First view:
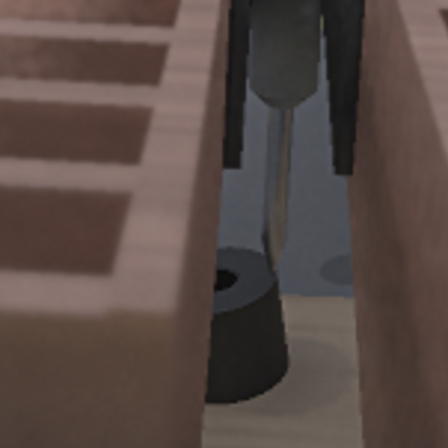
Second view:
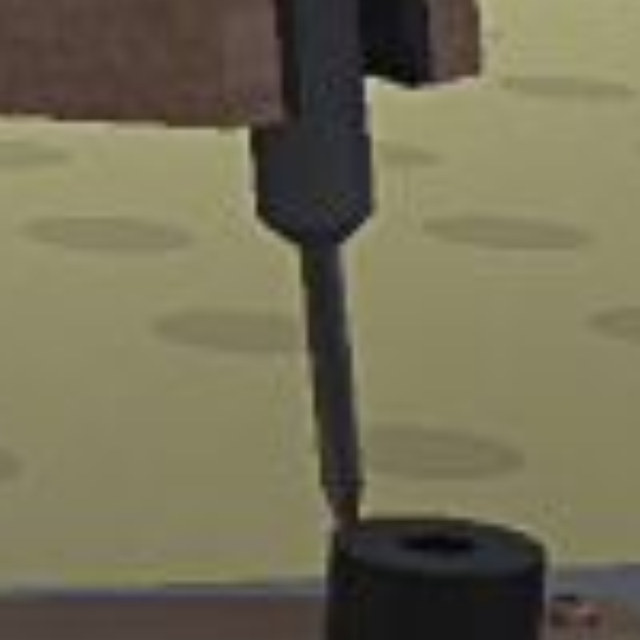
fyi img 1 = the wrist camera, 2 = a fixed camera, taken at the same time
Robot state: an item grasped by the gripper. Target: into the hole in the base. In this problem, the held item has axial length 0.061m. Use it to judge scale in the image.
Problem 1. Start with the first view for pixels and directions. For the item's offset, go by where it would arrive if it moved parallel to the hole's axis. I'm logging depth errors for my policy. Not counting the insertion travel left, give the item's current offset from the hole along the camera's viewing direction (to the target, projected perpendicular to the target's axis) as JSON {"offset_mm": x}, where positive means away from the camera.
{"offset_mm": -1}

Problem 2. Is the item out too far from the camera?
No

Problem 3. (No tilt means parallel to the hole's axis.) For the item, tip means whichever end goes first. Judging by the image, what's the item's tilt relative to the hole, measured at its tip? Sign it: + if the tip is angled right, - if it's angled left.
-10°

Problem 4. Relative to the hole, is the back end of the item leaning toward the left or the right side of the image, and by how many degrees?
Toward the right side, 10 degrees
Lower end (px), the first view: (271,273)
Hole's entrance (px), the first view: (214,279)
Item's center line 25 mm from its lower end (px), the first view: (285,29)
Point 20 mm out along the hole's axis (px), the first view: (186,87)
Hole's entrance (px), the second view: (437,543)
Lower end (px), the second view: (348,545)
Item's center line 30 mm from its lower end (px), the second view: (298,26)
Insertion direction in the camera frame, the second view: [-0.04, 0.99, 0.13]
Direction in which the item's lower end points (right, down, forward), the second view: [0.12, 0.97, 0.20]
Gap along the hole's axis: 0 mm
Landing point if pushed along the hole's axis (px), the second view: (348,548)
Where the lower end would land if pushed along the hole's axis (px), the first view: (272,275)
